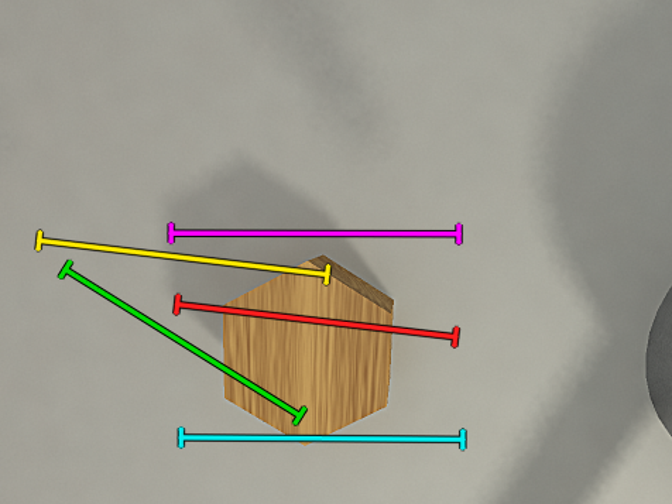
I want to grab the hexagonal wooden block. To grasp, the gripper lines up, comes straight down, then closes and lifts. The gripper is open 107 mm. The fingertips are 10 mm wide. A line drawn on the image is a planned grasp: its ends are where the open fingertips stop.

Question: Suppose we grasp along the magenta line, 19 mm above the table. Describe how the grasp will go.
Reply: The fingers miss it, and close on air.
